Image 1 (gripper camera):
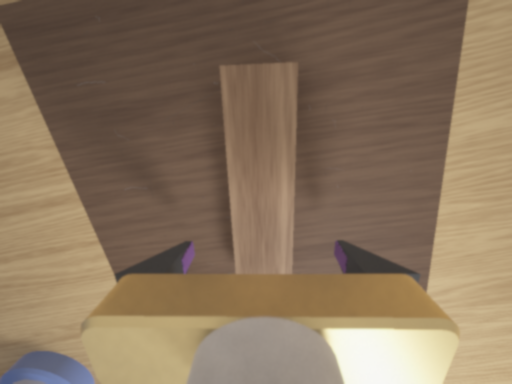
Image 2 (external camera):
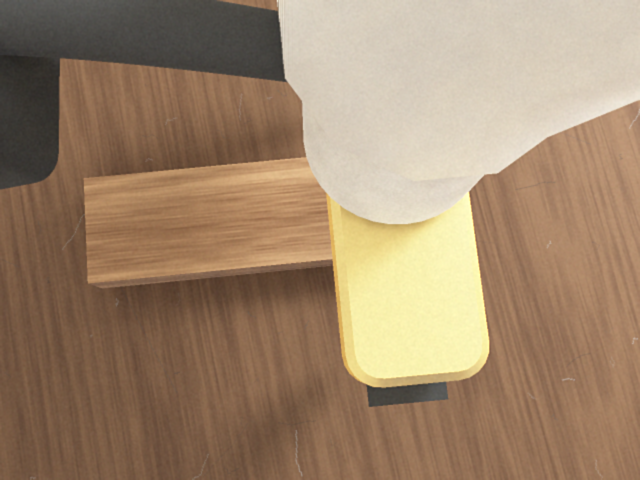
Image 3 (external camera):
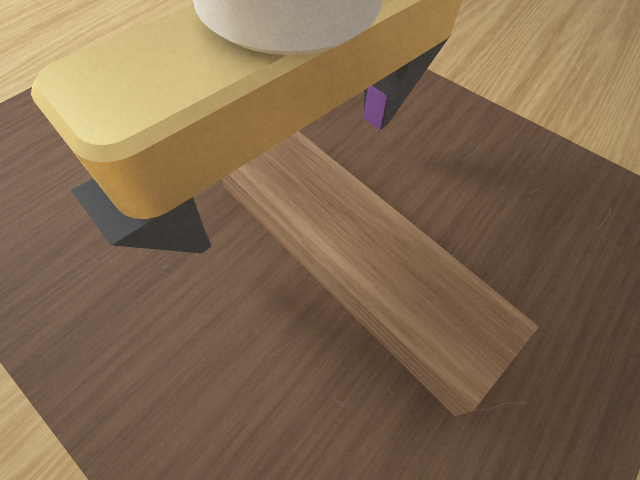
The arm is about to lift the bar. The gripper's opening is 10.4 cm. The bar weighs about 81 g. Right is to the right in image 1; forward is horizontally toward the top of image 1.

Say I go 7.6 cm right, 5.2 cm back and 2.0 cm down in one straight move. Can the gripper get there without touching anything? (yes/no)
no
